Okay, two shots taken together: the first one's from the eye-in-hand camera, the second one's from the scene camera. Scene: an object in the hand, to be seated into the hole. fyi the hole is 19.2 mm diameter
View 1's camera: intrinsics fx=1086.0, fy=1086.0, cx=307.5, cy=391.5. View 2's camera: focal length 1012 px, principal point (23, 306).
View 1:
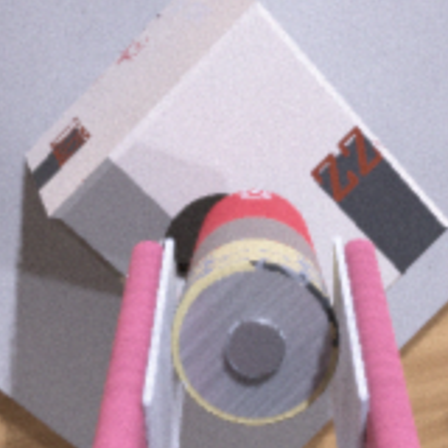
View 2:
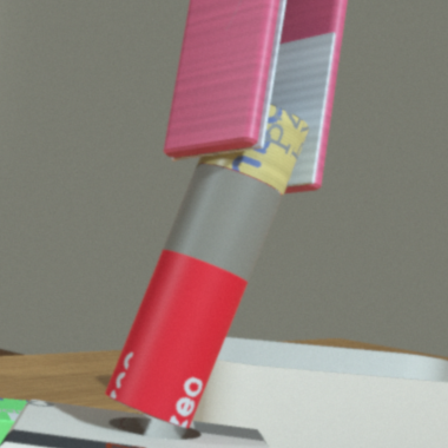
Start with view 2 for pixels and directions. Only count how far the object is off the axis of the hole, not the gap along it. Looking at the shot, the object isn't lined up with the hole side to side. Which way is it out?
Left
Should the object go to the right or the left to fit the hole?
It should go to the right.
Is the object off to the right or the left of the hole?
It's off to the left.
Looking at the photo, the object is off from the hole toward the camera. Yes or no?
Yes
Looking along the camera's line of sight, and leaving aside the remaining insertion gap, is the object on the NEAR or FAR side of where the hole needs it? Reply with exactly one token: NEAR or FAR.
NEAR
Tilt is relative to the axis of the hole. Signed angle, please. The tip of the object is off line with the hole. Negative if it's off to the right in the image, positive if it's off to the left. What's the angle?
15°
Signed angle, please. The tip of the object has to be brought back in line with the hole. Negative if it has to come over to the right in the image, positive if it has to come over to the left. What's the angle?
-15°
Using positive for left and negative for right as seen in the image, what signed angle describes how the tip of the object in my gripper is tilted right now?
15°
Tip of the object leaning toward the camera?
Yes
